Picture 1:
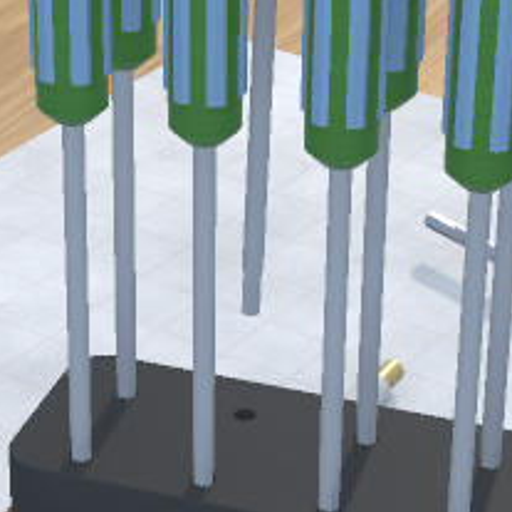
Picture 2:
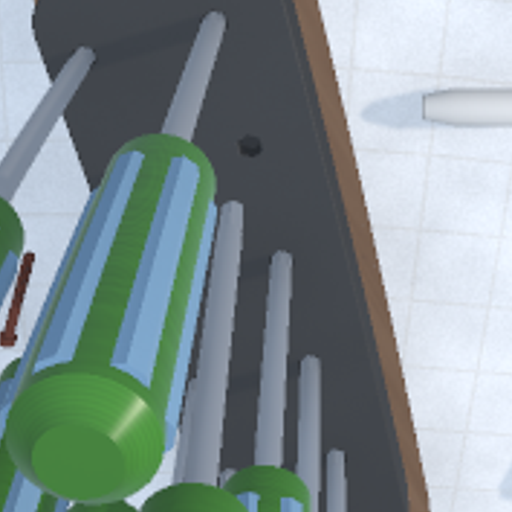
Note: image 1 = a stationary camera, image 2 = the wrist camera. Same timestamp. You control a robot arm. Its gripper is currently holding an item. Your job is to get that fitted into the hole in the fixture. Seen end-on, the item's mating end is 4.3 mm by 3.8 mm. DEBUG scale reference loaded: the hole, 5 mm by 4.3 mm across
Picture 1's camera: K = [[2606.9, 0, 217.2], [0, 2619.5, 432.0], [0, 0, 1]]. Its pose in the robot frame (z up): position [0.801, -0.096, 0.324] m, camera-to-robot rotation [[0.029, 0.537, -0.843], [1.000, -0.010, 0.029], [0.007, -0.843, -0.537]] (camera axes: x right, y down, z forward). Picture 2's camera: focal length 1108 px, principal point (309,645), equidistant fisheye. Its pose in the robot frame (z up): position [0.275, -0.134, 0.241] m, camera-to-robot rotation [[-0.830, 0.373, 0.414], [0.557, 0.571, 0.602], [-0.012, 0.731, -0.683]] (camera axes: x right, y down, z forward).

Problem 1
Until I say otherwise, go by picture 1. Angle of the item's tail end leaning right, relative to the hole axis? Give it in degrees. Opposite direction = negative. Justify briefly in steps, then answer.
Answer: Tip at (250,311)
50 mm back along its center line: (261,89)
If it were straight, that would be at (254,89)
The difference has a component of 7.1 px right
At about 5.11 px/mm, that's 7.1 / 5.11 = 1.4 mm
Its tail end leans asin(1.4 / 50) = 2° that way, so its tip points left
Final answer: 2
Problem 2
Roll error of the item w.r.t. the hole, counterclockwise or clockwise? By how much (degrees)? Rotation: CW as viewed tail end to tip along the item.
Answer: Can't tell exactly from this view: somewhere between 34° clockwise and 1° clockwise. I'd look again from closer, or from another side.
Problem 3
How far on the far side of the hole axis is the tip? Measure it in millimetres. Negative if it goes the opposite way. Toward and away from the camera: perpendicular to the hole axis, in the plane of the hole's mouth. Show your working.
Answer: Picture 1: tip at (250,311), hole at (244,414)
Picture 2: tip at (232,210), hole at (249,146)
Let g be the gap along the axis, d the offset away from picture 1's camera, and s the offset to the right in picture 1
s ≈ 0.9 mm
In picture 1 it looks 21.1 mm out along the axis: 0.85 g + 0.53 d = 21.1
In picture 2 it looks 11.8 mm out along the axis: 0.37 g - 0.61 d + 0.7 s = 11.8
Solving: g = 26.3 mm, d = -2.4 mm
Final answer: -2.4
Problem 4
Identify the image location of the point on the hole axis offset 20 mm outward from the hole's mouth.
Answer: (245,332)
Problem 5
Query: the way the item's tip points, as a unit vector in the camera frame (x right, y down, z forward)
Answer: [-0.03, 0.84, 0.54]
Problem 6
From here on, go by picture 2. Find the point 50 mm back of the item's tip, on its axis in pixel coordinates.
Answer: (213,363)
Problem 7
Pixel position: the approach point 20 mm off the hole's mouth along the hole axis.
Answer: (243,185)
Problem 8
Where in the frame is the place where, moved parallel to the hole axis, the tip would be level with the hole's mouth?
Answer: (242,156)
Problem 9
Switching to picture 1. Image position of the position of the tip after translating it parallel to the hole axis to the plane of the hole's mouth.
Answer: (248,420)
